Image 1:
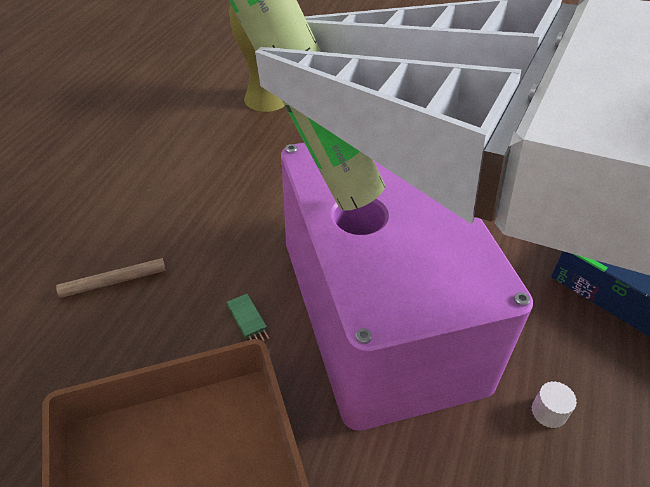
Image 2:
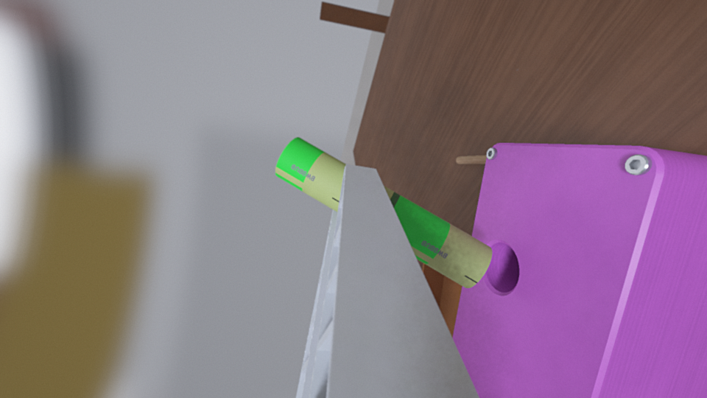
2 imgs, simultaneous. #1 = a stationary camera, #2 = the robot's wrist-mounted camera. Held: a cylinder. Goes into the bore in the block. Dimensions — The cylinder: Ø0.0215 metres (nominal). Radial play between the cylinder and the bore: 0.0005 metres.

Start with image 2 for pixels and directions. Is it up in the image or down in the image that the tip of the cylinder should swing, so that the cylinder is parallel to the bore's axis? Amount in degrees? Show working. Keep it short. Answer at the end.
Tip at (477, 266)
50 mm back along its center line: (380, 210)
If it were straight, that would be at (370, 264)
The difference has a component of 56.4 px up in the image
At about 2.3 px/mm, that's 56.4 / 2.3 = 24.5 mm
Its back end leans asin(24.5 / 50) = 29° that way, so its tip points down in the image
Answer: Up, 29°
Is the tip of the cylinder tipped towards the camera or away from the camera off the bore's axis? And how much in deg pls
Towards, 12°
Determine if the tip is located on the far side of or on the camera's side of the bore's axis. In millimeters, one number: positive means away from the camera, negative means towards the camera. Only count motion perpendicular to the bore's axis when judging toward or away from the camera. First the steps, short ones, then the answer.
Image 2: tip at (477, 266), bore at (498, 267)
Image 1: tip at (361, 195), bore at (359, 214)
Let g be the gap along the axis, d the offset away from image 2's camera, and s the offset downward in image 2
s ≈ 0.1 mm
In image 2 it looks 8.6 mm out along the axis: 0.77 g + 0.63 d = 8.6
In image 1 it looks 8.0 mm out along the axis: 0.72 g - 0.48 d - 0.5 s = 8.0
Solving: g = 11.2 mm, d = 0.0 mm
Answer: 0.0
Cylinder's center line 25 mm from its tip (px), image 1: (335, 144)
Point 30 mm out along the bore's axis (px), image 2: (439, 265)
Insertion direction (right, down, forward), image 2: [0.97, 0.07, 0.23]
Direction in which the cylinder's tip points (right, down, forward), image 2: [0.86, 0.50, -0.08]
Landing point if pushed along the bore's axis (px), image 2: (498, 267)
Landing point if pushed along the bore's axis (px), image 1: (360, 214)
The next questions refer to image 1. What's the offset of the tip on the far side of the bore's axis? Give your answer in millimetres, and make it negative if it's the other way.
0.0
